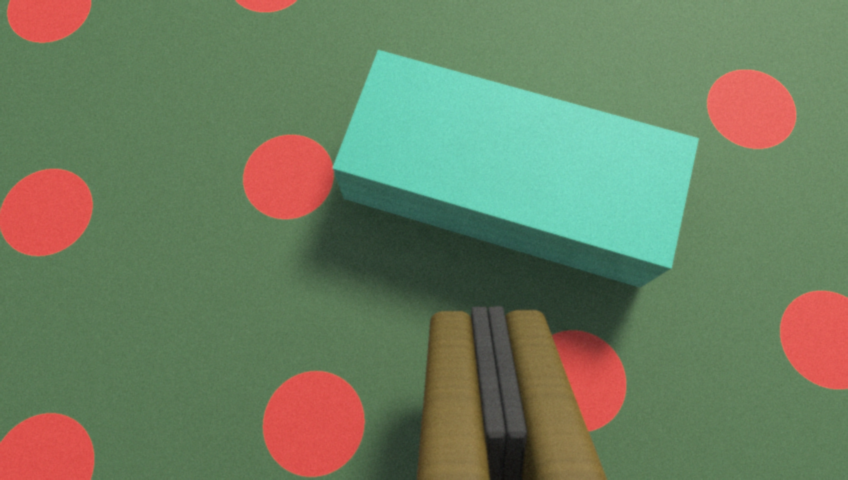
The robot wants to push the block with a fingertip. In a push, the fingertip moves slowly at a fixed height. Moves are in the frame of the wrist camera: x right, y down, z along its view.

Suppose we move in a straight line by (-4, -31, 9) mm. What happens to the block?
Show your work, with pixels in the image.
The push goes from (485, 344) to (455, 166).
In the image, it goes mostly up.
The center of mass is at (511, 170). Projected to the push's height, it's at (512, 164).
The push's line passes left of the center of mass.
Pushing up, left of the center of mass, turns it clockwise.
Answer: It slides, and turns clockwise by about 15° (seen from above).

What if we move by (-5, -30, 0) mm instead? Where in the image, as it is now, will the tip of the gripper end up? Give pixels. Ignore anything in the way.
(456, 167)

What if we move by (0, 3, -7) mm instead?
(489, 369)
